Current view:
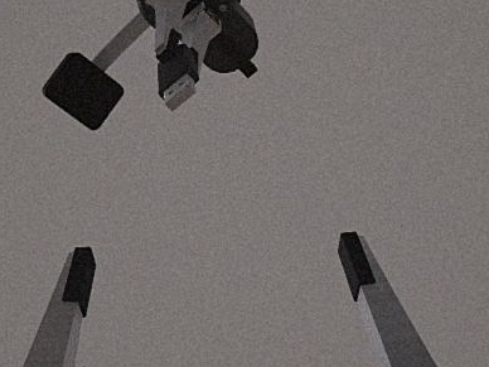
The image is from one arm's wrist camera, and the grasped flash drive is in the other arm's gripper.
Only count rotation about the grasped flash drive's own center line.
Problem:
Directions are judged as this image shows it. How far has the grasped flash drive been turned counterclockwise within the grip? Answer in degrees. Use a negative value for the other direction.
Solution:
-4
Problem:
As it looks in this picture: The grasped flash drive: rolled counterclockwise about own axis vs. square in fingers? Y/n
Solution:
No
